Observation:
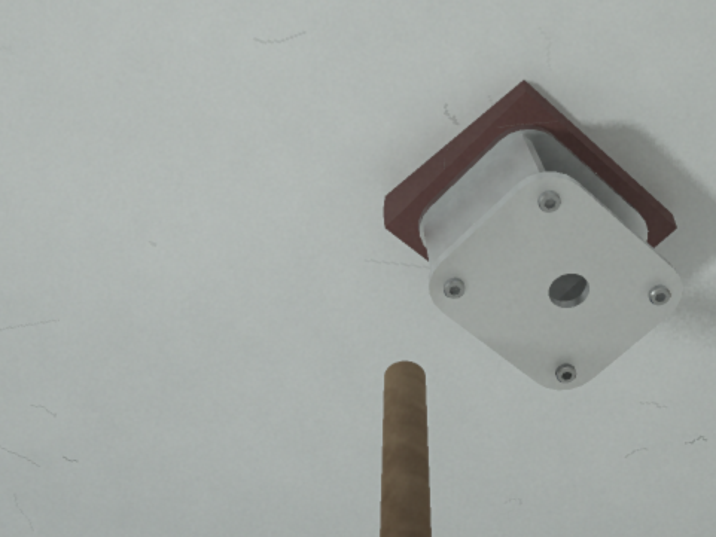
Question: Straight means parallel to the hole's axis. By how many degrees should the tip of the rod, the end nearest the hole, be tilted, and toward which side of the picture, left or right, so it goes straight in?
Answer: 4° to the left

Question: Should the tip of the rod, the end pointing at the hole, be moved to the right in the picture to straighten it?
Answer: No

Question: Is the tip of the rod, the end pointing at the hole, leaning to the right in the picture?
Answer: Yes

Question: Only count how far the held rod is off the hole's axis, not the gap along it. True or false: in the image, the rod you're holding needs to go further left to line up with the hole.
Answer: False

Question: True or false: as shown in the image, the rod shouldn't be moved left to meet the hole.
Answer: True

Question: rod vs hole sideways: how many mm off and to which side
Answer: 33.0 mm, left

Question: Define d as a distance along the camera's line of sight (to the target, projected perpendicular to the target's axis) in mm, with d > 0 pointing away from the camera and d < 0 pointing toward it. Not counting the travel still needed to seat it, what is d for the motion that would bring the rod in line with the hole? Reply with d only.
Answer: -3.4

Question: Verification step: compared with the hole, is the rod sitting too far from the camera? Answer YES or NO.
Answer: YES
